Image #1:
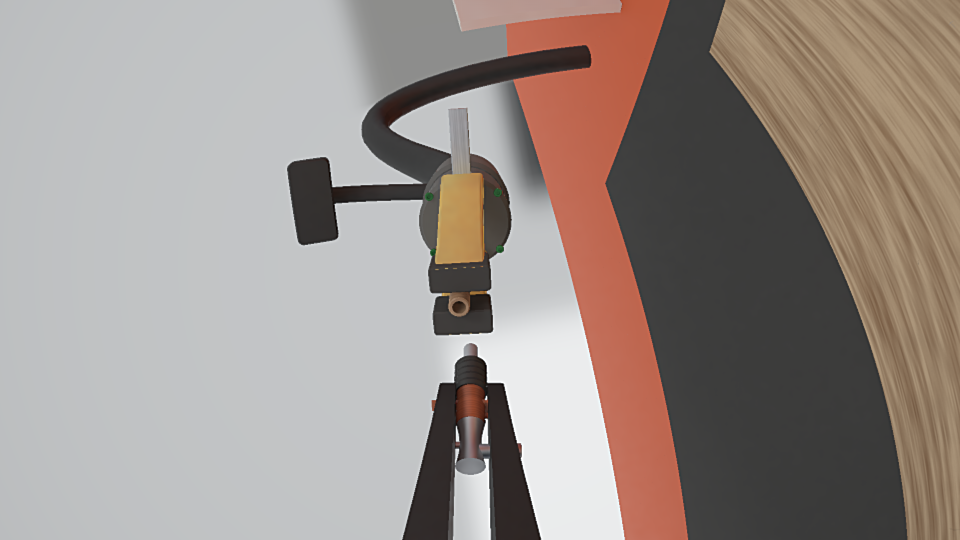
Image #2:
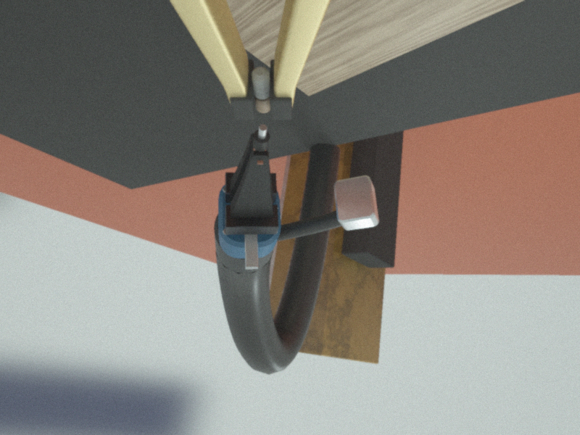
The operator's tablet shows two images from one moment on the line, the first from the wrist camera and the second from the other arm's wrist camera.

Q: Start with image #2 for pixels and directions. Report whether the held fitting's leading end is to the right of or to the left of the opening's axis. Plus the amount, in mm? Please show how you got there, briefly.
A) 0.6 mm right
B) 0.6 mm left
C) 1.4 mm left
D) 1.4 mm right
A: Tip at (263, 127), opening at (263, 107)
Gap along the axis ≈ 23.2 mm
Pushed straight in, it lands at (260, 100)
Its miss has a component of 3.1 px to the left
Scale that way ≈ 2.23 px/mm
Offset = 3.1 / 2.23 = 1.4 mm
Answer: C
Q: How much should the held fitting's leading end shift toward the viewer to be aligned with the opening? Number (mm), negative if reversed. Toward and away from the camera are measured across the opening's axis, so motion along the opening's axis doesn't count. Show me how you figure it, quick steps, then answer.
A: Image #2: tip at (263, 127), opening at (263, 107)
Image #1: tip at (470, 348), opening at (459, 307)
Let g be the gap along the axis, d the offset away from image #2's camera, and s the offset to the right in image #2
s ≈ -1.4 mm
In image #2 it looks 9.9 mm out along the axis: 0.56 g - 0.83 d - 0.01 s = 9.9
In image #1 it looks 3.9 mm across the axis (right is positive): 1.0 d - 0.01 s = 3.9
Solving: g = 23.4 mm, d = 3.9 mm
Answer: 3.9
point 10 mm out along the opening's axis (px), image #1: (458, 321)
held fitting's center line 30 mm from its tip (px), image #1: (470, 432)
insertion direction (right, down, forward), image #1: [0.00, -0.33, 0.94]
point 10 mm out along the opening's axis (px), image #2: (265, 119)
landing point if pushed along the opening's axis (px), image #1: (470, 311)
